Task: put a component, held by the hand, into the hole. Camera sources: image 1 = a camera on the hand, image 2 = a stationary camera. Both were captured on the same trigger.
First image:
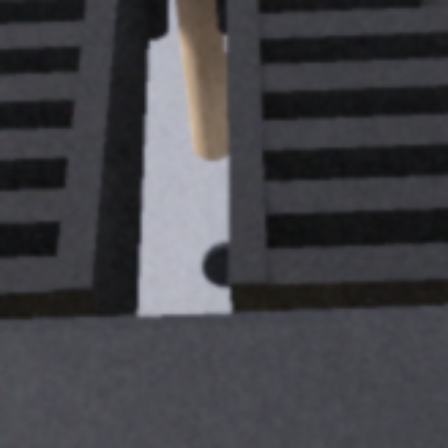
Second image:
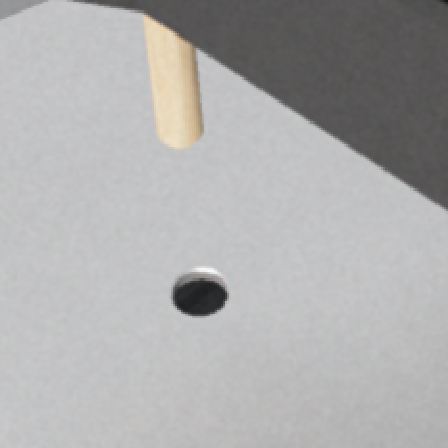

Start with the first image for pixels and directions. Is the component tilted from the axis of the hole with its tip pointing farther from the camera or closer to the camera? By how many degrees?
0°
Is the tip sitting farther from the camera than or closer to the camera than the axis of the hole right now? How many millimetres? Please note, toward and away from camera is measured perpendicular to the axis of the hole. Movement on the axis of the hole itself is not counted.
Farther, 0.3 mm
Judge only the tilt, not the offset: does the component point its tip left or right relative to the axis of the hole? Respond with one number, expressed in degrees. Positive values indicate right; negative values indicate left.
-1
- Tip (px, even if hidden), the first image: (213,146)
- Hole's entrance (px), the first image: (226,264)
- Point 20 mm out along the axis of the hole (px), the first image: (214,173)
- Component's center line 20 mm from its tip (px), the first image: (201,28)
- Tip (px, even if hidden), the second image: (181,133)
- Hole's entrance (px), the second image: (200,292)
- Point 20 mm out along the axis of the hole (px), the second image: (187,167)
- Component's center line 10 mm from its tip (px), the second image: (173,61)
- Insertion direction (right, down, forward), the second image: [-0.04, 0.54, 0.84]
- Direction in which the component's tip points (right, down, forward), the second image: [-0.03, 0.55, 0.83]
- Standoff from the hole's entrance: 24.7 mm
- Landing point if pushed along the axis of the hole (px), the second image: (197,289)
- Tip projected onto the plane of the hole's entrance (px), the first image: (228,261)
